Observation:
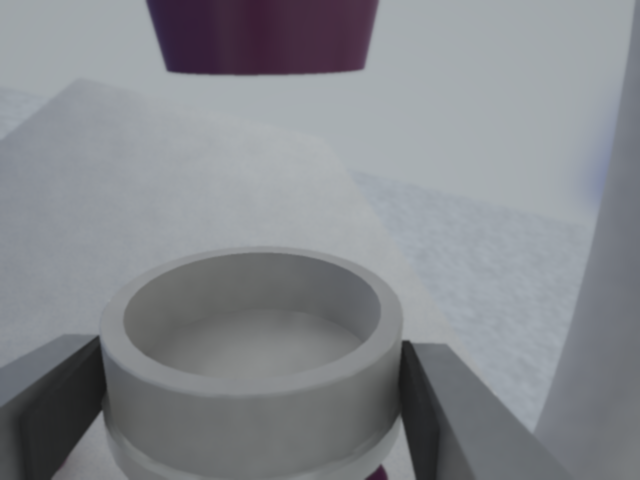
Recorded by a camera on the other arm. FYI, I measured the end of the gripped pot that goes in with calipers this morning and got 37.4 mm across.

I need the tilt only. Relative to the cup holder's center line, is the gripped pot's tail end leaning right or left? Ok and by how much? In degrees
1° left

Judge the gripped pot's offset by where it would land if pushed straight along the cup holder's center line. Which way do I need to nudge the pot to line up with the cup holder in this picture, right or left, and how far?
Left, 3.3 mm

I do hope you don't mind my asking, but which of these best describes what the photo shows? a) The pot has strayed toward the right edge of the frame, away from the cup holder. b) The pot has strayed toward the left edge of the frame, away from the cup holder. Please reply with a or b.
a

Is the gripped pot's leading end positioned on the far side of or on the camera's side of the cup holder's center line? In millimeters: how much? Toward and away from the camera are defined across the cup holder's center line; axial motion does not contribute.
12.2 mm to the far side

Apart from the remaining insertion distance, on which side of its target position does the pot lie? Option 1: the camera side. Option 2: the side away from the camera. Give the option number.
2

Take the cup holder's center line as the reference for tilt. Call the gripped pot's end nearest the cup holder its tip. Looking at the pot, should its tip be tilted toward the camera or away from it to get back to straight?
away
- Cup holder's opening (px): [255, 302]
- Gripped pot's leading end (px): [267, 68]
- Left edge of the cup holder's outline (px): [126, 307]
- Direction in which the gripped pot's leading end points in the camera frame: [0.01, 0.94, 0.35]
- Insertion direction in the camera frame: [-0.02, 0.93, 0.38]
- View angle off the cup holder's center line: 61°
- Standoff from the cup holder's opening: 43.9 mm
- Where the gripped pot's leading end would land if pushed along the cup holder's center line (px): [270, 275]
